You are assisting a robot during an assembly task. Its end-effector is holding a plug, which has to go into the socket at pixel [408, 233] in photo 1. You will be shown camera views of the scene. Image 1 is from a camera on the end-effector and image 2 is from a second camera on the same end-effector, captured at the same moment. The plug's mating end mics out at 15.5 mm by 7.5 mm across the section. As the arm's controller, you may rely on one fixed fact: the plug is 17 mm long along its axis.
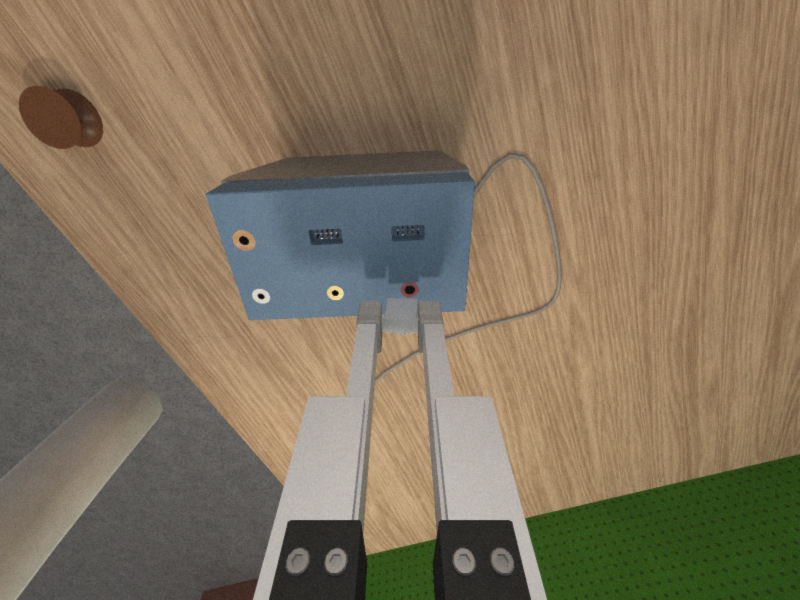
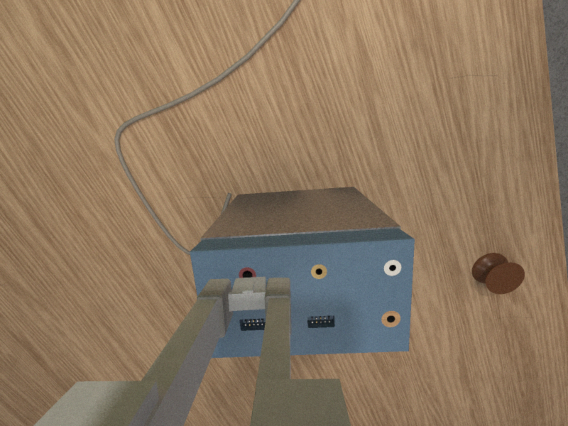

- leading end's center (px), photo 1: [402, 304]
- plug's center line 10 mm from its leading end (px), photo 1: [401, 316]
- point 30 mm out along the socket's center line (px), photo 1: [410, 260]
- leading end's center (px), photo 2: [251, 284]
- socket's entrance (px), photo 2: [253, 324]
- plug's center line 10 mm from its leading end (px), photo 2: [249, 293]
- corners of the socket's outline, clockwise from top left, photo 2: [239, 319], [265, 318], [267, 329], [240, 330]
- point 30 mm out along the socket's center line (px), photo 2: [243, 367]
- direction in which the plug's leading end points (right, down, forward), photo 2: [-0.06, -0.16, 0.99]
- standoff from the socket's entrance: 12.0 mm
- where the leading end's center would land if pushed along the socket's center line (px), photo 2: [254, 273]
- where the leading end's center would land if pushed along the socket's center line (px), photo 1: [402, 291]
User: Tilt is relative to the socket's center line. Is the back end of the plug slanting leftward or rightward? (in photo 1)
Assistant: It slants leftward.
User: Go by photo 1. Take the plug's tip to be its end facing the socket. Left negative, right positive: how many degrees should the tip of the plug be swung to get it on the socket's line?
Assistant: -6°
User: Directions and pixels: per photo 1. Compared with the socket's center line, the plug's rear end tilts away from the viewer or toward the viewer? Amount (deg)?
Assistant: away, 4 deg
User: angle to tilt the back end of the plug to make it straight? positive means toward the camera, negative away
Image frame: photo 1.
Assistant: +4°
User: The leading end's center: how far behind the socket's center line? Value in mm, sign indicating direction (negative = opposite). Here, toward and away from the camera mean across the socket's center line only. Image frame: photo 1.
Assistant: 33.0
